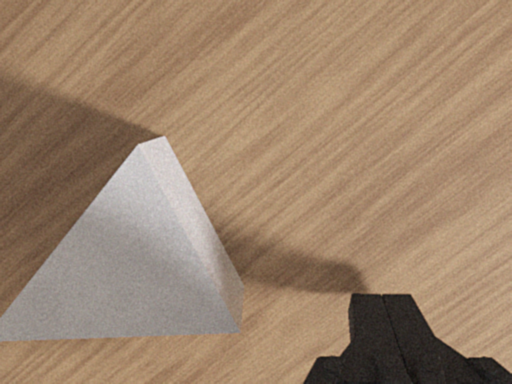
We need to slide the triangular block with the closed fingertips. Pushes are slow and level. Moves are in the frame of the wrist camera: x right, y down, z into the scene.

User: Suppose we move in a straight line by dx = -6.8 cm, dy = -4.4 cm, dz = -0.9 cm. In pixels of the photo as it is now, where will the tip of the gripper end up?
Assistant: [163, 168]

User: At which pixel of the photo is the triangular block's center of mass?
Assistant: [135, 257]

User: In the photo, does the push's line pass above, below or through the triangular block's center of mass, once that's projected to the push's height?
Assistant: Above it

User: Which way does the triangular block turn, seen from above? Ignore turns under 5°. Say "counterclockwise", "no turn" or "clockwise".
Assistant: counterclockwise

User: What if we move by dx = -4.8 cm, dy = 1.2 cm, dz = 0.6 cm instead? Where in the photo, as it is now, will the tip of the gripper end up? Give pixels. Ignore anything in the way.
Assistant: [235, 332]
